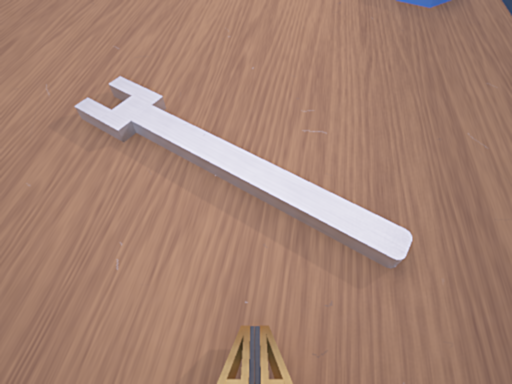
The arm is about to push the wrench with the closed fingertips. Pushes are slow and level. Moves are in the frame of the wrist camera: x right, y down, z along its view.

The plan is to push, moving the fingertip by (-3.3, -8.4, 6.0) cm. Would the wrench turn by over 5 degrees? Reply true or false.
false
